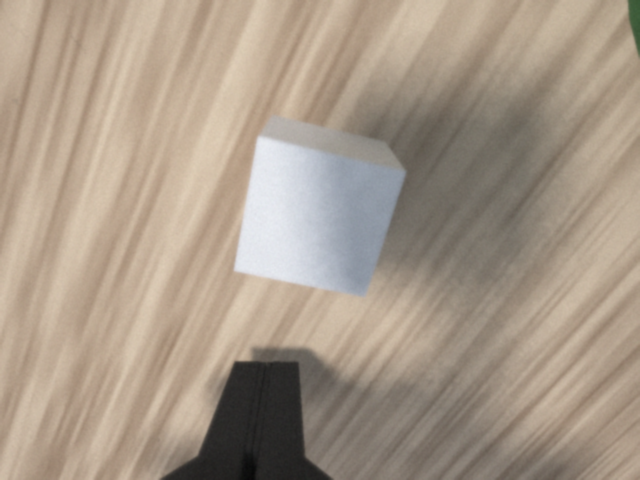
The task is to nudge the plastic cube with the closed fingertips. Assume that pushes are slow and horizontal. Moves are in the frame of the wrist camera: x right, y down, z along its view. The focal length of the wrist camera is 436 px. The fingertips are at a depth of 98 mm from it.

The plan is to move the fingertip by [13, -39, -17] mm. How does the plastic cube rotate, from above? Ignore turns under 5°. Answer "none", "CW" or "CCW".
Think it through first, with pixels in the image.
The push goes from [268, 400] to [329, 225].
In the image, it goes mostly up.
The center of mass is at [316, 200].
The push's line passes right of the center of mass.
Pushing up, right of the center of mass, turns it counterclockwise.
Answer: CCW

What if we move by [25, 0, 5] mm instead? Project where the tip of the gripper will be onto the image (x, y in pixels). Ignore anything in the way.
[378, 392]

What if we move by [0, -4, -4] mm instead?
[266, 388]
